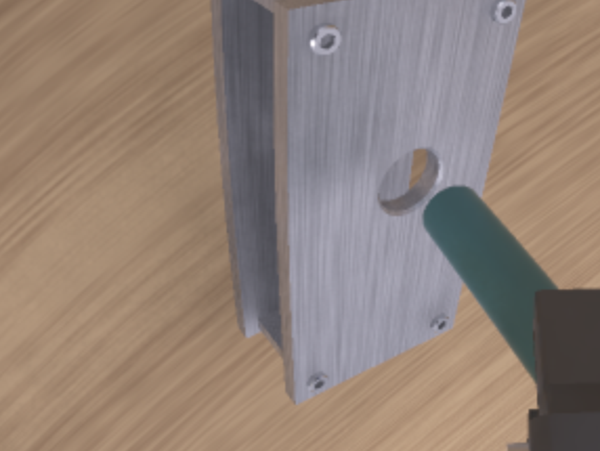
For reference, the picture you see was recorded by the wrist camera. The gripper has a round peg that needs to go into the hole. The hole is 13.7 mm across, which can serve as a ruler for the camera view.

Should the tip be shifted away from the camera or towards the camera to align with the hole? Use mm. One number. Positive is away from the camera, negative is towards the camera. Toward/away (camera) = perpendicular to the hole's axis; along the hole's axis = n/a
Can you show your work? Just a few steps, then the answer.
Tip at (451, 212), hole at (411, 182)
Gap along the axis ≈ 14.8 mm
Pushed straight in, it lands at (400, 168)
Its miss has a component of 17.6 px towards the camera
Scale that way ≈ 3.46 px/mm
Offset = 17.6 / 3.46 = 5.1 mm
Answer: 5.1
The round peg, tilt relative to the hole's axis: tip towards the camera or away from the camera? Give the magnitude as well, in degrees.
14° away
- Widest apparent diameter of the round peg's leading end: 63 px
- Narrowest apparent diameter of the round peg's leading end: 47 px
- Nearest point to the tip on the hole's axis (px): (461, 226)
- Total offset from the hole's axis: 5.1 mm
